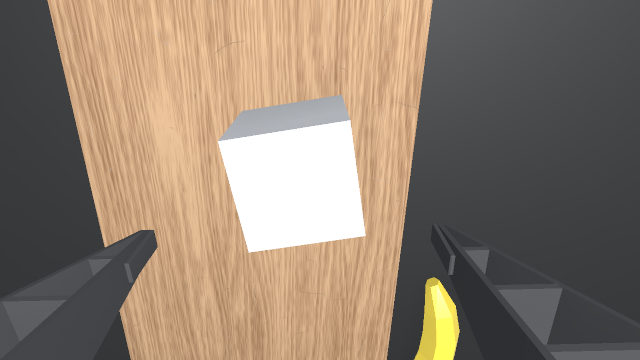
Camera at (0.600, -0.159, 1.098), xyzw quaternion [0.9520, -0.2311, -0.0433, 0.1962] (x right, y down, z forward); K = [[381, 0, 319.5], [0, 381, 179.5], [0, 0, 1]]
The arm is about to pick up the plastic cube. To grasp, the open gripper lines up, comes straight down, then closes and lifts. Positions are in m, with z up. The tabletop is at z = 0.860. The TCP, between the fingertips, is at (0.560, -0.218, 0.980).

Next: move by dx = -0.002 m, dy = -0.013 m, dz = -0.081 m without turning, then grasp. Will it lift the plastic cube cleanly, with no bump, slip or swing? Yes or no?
Yes
